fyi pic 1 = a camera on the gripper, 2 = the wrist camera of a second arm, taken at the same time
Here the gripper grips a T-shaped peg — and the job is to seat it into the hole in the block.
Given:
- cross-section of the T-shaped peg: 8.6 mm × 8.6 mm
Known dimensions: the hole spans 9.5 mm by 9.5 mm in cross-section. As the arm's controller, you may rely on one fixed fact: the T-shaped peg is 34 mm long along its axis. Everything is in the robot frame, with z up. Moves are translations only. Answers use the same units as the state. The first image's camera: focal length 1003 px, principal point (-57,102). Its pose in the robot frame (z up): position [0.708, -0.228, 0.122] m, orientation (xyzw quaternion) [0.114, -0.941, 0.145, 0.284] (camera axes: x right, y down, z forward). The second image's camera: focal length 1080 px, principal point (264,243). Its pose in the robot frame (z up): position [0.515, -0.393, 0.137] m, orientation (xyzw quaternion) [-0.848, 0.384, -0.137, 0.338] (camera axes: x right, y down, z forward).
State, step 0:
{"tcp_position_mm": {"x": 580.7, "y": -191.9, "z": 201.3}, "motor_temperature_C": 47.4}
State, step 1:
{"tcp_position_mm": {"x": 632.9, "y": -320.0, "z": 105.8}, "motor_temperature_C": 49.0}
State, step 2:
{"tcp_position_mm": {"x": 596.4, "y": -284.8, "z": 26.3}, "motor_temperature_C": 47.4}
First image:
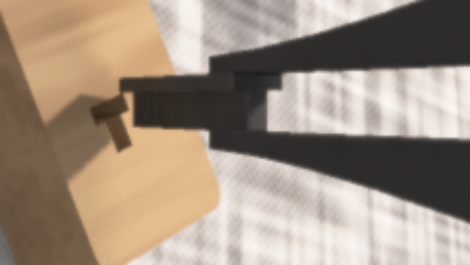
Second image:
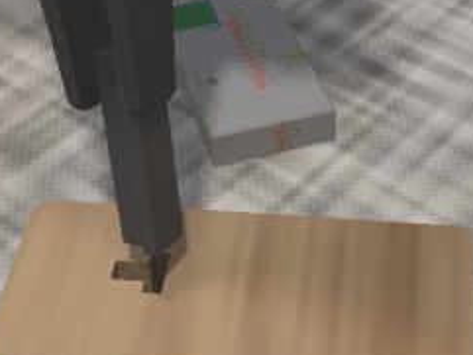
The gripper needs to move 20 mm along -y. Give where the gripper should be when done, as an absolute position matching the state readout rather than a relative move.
{"x": 596.4, "y": -304.8, "z": 26.3}
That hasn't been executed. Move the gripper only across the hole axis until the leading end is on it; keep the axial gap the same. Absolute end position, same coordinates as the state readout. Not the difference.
{"x": 594.8, "y": -282.7, "z": 26.3}
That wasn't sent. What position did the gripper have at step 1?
{"x": 632.9, "y": -320.0, "z": 105.8}
